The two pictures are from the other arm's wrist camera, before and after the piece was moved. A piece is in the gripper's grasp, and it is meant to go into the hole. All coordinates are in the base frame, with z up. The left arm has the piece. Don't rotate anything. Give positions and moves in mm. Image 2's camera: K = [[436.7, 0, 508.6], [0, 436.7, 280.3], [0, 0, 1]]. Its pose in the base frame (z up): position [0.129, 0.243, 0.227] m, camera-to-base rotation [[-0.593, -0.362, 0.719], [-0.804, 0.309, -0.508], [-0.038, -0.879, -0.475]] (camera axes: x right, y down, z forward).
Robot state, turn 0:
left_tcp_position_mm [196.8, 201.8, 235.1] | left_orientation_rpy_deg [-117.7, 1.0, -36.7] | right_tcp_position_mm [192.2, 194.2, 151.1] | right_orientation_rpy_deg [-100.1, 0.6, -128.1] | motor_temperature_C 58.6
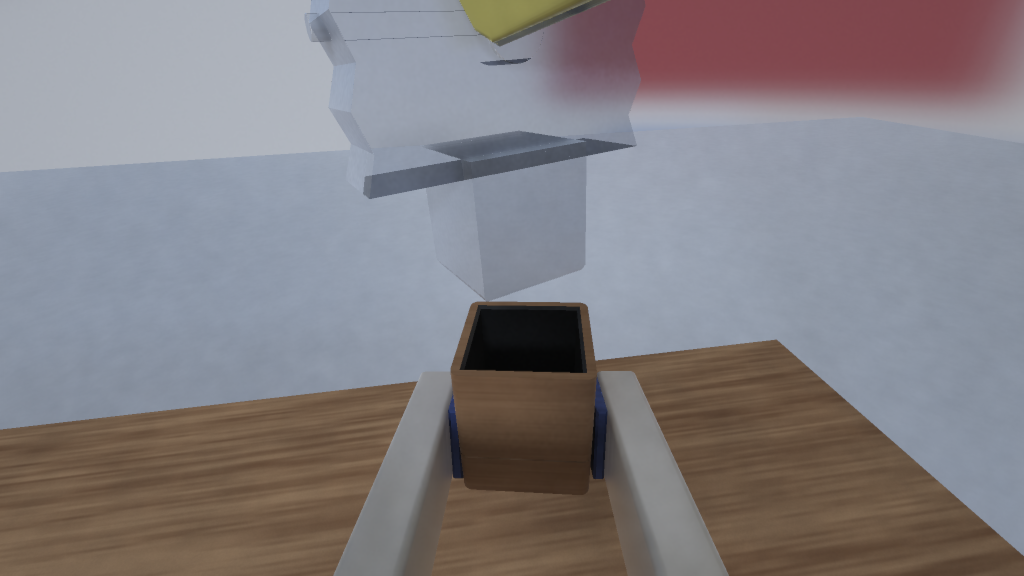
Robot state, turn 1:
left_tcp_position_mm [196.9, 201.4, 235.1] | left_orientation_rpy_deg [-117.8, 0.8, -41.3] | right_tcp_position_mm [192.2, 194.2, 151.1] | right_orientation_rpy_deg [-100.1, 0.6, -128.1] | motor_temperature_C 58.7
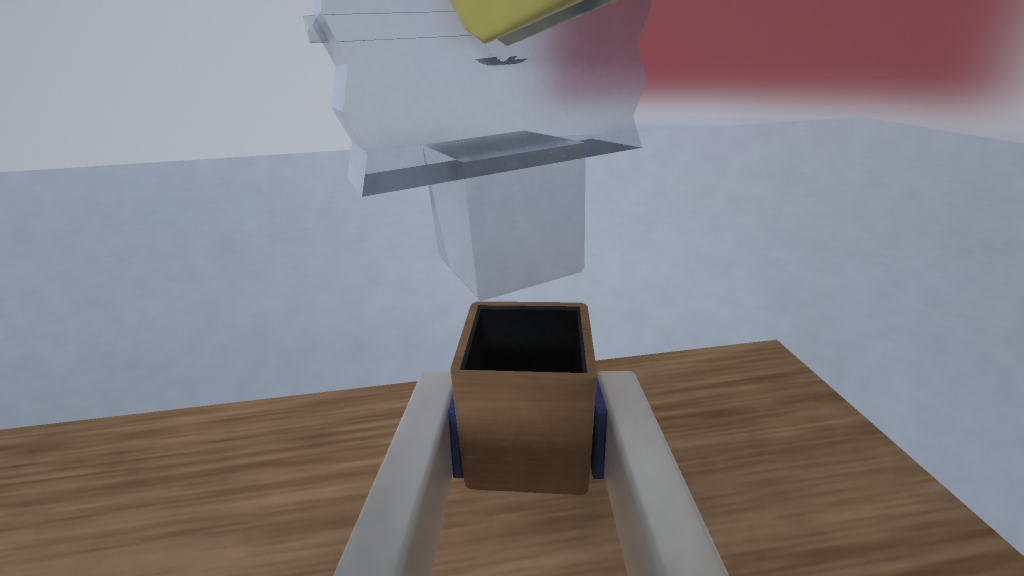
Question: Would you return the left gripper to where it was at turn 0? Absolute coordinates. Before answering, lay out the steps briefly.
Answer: Now at [196.9, 201.4, 235.1]
Move by [-0.1, 0.4, 0.0]
x: 196.9 - 0.1 = 196.8
y: 201.4 + 0.4 = 201.8
z: 235.1 + 0.0 = 235.1
=> [196.8, 201.8, 235.1]
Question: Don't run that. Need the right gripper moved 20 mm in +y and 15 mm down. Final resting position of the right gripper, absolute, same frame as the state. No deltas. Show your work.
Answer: Now at [192.2, 194.2, 151.1]
Move by [0.0, 20.0, -15.0]
x: 192.2 + 0.0 = 192.2
y: 194.2 + 20.0 = 214.2
z: 151.1 - 15.0 = 136.1
=> [192.2, 214.2, 136.1]
